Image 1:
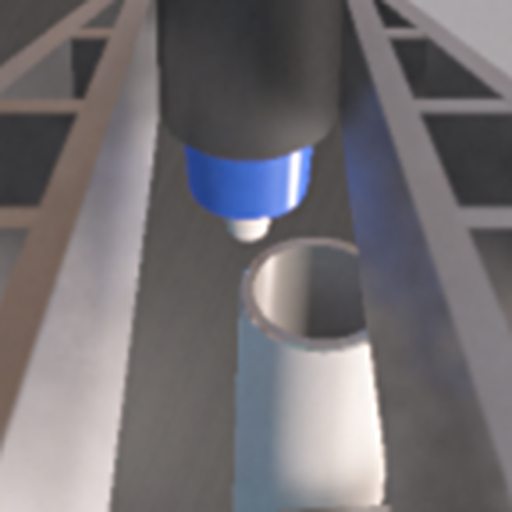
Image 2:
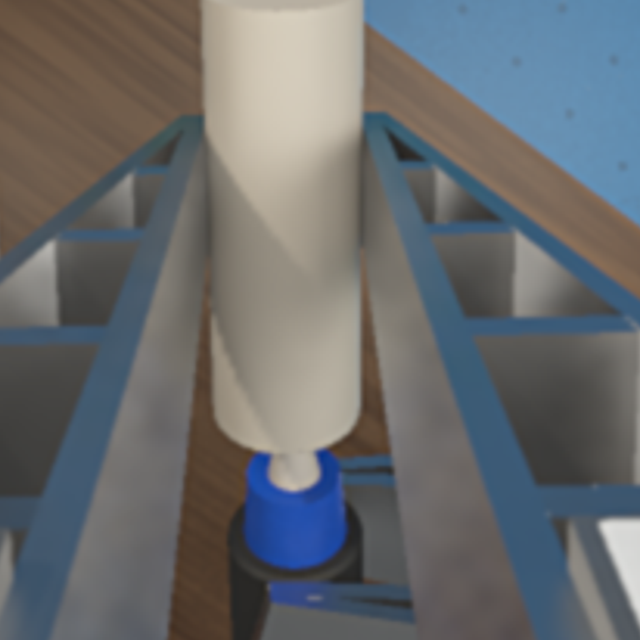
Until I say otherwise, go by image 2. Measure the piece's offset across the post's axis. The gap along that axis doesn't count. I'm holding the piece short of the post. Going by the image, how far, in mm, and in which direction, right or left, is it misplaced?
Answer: 0.7 mm, left

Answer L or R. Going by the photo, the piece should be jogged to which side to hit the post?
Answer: R

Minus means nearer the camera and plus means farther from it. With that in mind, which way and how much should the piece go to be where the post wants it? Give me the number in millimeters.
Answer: +8.0 mm

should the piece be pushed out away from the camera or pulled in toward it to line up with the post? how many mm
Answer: pushed out away from the camera, 8.0 mm
